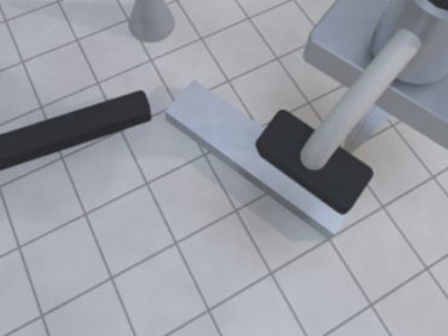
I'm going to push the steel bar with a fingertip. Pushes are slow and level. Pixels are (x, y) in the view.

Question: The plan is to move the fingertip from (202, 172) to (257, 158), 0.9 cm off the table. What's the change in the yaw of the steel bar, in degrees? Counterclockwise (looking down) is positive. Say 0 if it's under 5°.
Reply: 0
